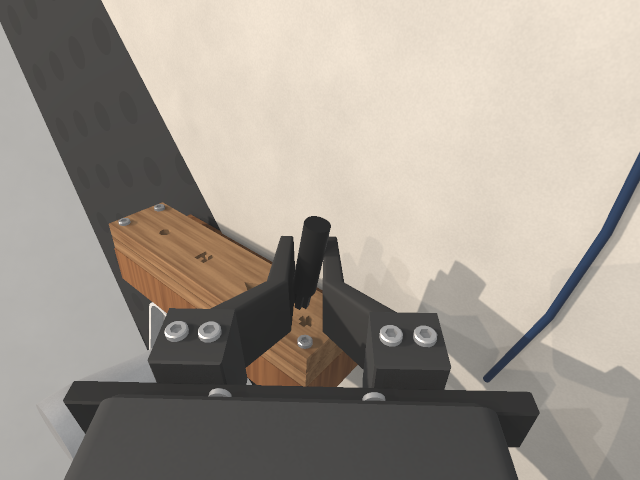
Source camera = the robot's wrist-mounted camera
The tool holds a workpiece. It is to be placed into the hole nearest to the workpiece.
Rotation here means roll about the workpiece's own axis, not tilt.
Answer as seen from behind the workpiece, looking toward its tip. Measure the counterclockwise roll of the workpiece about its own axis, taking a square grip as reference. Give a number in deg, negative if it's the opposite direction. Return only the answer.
-25
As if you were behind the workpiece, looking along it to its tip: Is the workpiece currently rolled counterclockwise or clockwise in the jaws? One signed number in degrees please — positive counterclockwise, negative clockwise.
-25
